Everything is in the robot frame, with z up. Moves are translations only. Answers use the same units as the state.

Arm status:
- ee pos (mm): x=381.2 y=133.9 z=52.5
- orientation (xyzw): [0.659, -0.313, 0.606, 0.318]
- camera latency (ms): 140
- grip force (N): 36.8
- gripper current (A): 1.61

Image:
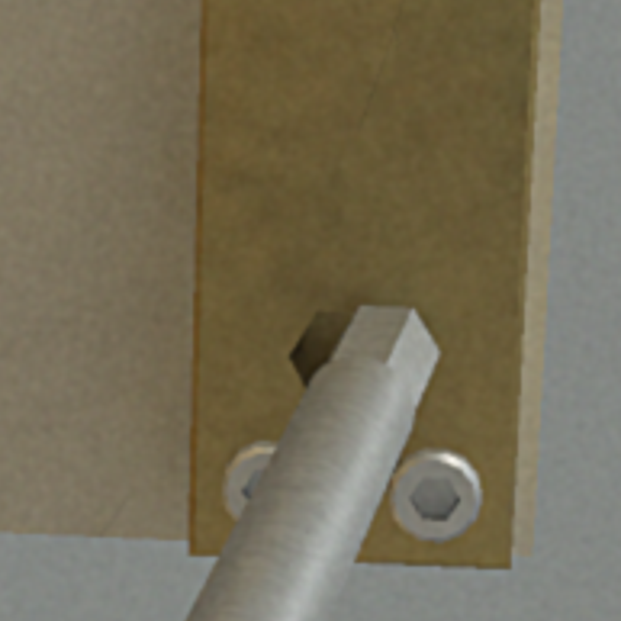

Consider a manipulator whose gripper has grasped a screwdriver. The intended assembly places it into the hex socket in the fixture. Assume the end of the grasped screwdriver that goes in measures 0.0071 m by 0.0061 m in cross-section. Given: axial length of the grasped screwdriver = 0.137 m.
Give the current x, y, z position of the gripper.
x=381.2 y=133.9 z=52.5

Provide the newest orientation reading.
[0.659, -0.313, 0.606, 0.318]
